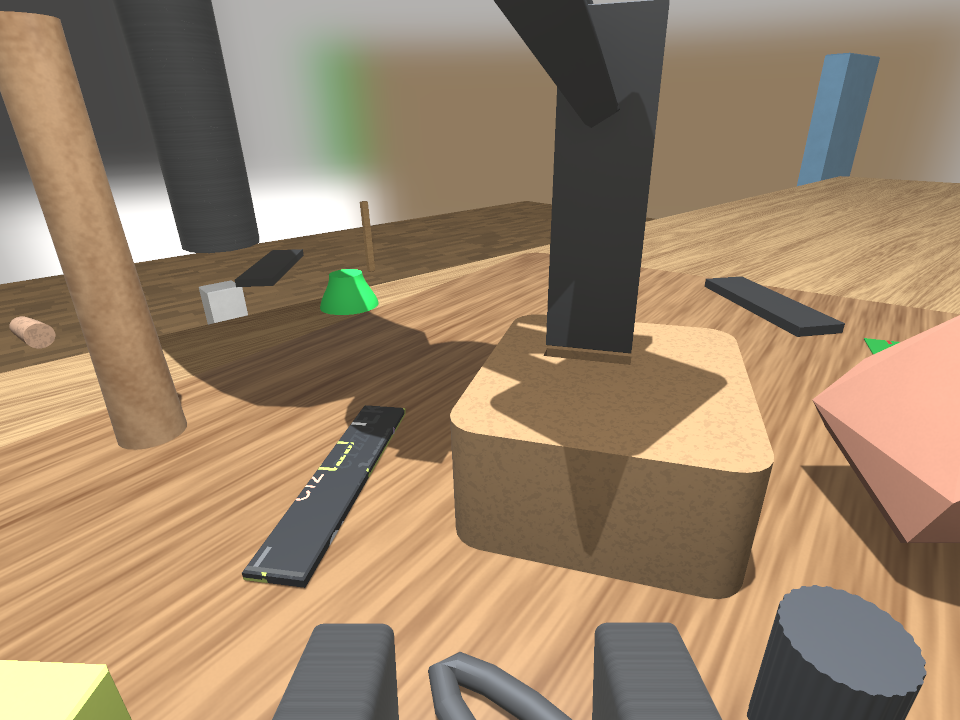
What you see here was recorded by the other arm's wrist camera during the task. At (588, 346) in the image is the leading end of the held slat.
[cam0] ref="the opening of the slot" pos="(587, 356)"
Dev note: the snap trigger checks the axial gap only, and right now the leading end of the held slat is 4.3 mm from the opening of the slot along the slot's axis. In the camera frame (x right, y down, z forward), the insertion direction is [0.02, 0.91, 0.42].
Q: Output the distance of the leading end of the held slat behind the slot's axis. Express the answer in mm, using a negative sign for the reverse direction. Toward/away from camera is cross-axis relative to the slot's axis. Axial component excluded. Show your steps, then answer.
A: Leading end at (588, 346), slot at (587, 356)
Gap along the axis ≈ 4.3 mm
Pushed straight in, it lands at (587, 357)
Its miss has a component of 1.7 px toward the viewer
Scale that way ≈ 1.2 px/mm
Offset = 1.7 / 1.2 = 1.4 mm
So: -1.4
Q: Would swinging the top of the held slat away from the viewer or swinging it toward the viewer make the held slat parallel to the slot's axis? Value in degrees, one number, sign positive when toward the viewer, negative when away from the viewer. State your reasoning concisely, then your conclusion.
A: If it were straight, the held slat would be seen about 67° from end-on
It's seen about 70° from end-on
Its top leans 70 - 67 = 3° away from the viewer, so its leading end points toward the viewer
So: +3
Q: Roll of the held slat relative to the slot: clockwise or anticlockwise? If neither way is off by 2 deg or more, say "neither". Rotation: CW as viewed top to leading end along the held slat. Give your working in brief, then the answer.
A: Across its leading end, its midline runs from (547, 342) to (631, 350)
Matched to the slot, that would run from (547, 342) to (631, 350)
So it's rolled about 0°
So: neither
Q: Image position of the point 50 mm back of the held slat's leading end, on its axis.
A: (600, 192)
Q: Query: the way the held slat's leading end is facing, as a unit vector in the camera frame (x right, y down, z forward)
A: [0.01, 0.93, 0.37]
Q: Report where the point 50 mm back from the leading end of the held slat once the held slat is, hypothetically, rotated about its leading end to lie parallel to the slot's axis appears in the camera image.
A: (599, 193)
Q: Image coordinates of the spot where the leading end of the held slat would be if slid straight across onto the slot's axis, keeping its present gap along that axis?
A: (587, 344)
